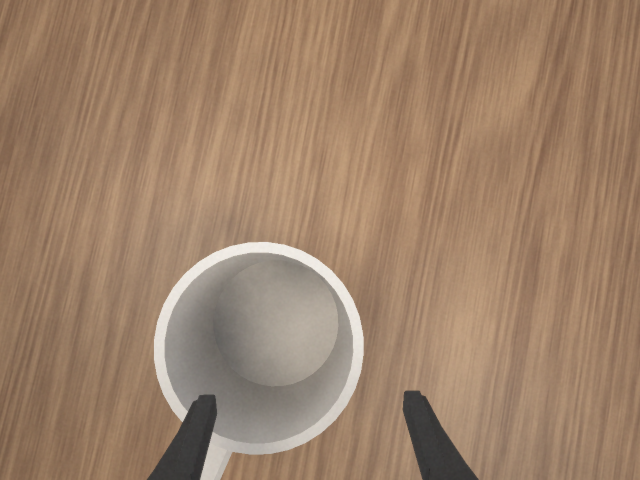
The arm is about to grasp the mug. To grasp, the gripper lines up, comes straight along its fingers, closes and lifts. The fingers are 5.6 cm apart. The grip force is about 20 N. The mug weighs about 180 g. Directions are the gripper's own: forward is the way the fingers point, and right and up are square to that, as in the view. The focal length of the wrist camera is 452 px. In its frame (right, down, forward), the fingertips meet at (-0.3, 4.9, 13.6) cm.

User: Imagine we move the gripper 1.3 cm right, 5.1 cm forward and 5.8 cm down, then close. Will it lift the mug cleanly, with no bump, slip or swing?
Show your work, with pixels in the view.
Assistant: Open fingertips: (277, 429) and (400, 427)
Their height above the table: 2.5 cm
Way in: clear.
Between the pads: nothing. They close 1.0 cm to the side of it.
Answer: No.

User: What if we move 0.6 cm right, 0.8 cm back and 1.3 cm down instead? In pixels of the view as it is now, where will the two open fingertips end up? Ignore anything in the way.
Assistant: (236, 457) and (426, 452)

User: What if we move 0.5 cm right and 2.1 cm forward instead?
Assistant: (243, 360) and (405, 357)
